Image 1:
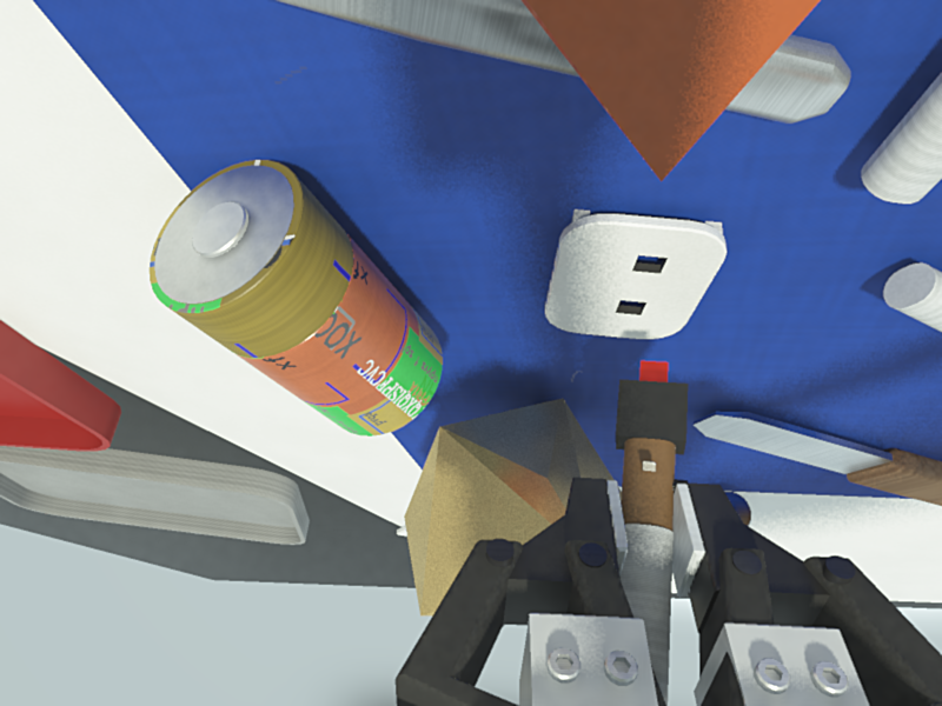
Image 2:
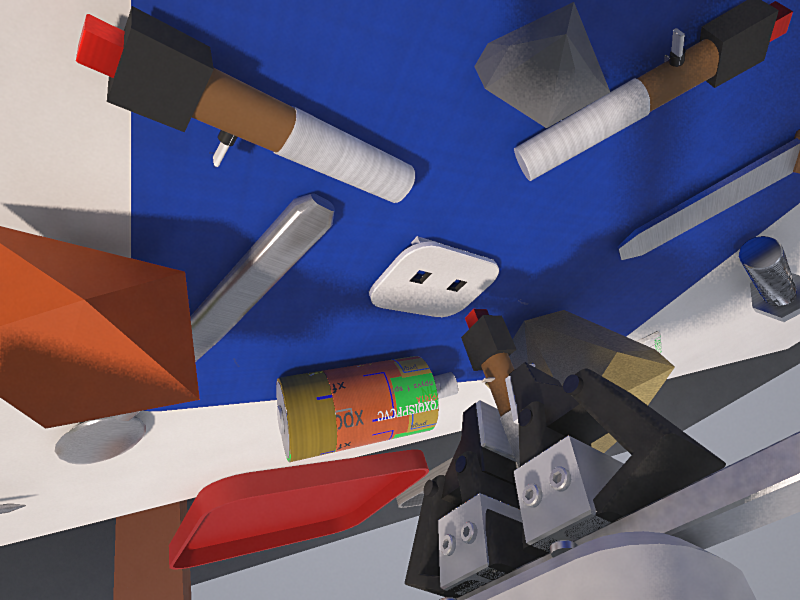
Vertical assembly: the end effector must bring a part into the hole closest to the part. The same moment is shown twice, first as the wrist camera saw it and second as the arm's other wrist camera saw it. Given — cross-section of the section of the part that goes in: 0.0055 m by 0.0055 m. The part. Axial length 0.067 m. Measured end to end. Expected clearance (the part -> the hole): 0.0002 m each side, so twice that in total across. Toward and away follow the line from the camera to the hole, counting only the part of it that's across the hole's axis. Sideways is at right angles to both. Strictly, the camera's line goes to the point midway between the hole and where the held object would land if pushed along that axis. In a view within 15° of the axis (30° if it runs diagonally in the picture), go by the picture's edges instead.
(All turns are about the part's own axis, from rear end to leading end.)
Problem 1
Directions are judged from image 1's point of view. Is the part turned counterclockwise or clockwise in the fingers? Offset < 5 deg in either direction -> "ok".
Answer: Counterclockwise
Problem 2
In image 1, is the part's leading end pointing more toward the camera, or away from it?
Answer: Away
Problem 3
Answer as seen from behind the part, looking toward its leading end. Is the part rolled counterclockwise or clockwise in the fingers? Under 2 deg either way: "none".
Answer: Counterclockwise
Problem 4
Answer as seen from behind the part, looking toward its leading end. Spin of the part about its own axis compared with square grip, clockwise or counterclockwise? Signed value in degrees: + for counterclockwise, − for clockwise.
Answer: 12.0
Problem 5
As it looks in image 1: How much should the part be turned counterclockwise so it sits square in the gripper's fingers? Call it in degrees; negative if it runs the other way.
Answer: -12.0
